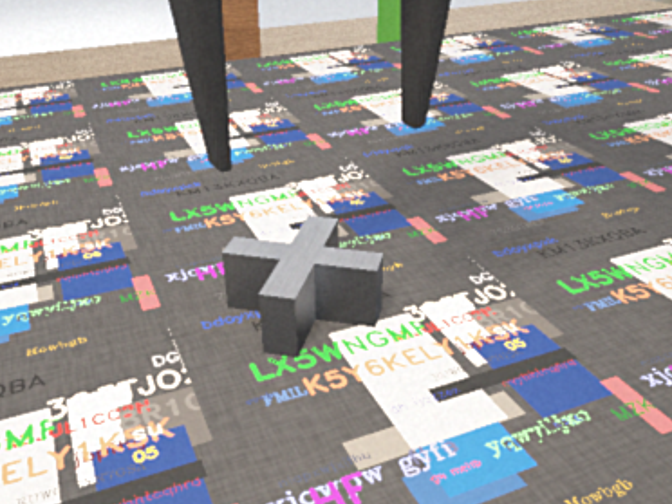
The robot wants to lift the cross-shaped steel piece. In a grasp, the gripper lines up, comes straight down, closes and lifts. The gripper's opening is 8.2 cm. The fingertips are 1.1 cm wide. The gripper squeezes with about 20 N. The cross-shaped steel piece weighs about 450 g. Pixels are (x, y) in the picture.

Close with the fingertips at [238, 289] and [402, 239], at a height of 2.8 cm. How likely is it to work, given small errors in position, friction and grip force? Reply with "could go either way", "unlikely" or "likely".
could go either way
